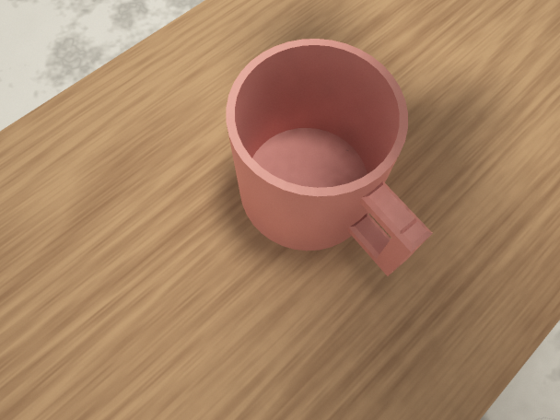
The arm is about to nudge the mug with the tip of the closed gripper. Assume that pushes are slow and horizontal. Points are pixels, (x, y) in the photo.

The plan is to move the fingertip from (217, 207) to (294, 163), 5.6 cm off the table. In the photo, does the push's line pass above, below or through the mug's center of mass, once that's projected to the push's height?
Through it

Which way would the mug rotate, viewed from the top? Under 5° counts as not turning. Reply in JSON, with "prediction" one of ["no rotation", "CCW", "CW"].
{"prediction": "no rotation"}
